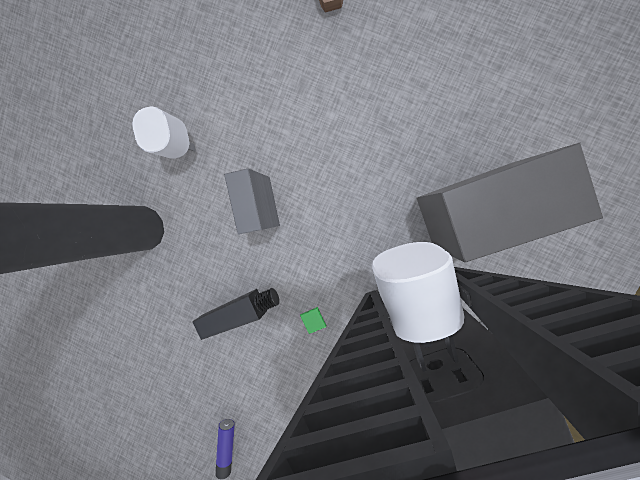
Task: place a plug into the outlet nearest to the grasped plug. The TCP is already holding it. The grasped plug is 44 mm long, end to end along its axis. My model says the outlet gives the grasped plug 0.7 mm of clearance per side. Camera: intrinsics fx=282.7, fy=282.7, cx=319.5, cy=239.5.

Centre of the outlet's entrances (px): (439, 372)
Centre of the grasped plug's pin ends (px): (432, 353)
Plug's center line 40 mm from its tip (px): (410, 269)
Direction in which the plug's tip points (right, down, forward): [0.32, 0.91, 0.27]
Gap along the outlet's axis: 4 mm
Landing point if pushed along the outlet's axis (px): (436, 362)
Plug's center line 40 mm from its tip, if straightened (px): (395, 265)
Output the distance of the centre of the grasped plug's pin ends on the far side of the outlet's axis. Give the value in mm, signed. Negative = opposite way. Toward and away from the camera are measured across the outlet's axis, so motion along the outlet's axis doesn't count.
7
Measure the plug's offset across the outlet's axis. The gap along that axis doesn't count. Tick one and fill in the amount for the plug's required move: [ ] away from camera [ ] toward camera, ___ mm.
Toward camera, 7 mm
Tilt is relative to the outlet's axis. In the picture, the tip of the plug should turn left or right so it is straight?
right
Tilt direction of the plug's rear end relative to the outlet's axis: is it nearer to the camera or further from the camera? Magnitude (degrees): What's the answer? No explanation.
Nearer, 12°
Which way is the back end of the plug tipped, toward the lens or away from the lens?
Toward the lens
